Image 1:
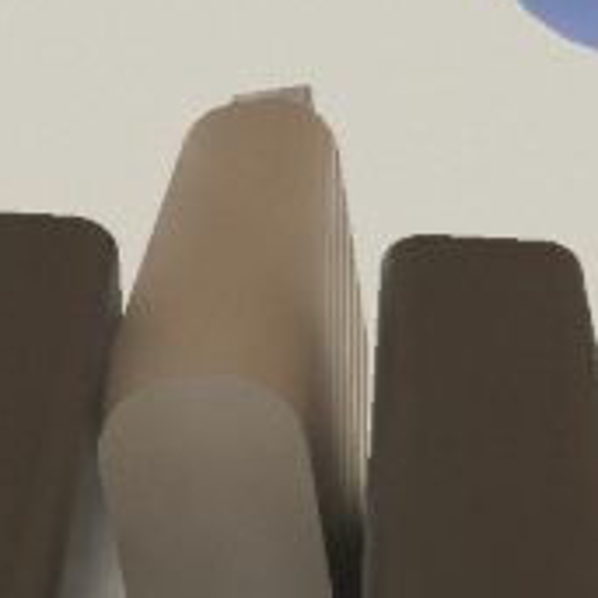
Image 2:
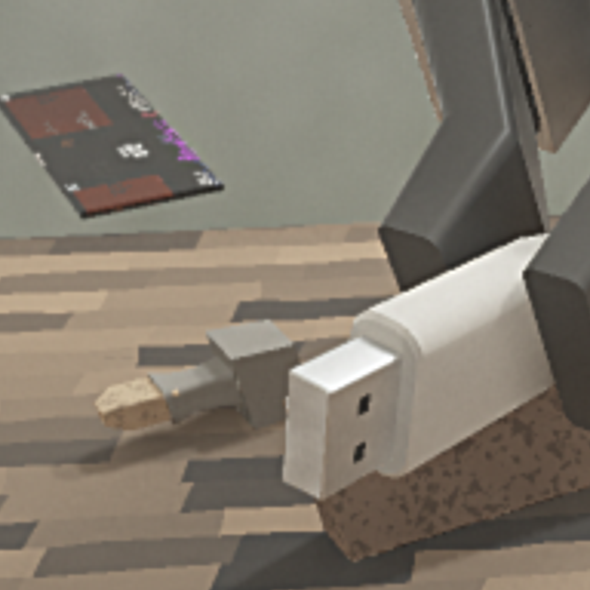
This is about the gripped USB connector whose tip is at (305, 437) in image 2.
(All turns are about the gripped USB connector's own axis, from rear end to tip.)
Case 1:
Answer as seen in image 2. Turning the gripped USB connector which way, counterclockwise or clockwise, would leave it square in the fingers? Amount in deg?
Counterclockwise, 11 degrees

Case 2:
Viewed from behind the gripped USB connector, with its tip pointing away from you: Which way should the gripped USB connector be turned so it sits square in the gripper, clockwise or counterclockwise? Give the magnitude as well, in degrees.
Clockwise, 11 degrees

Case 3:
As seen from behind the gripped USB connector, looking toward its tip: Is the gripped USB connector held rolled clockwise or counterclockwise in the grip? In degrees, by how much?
Counterclockwise, 11 degrees
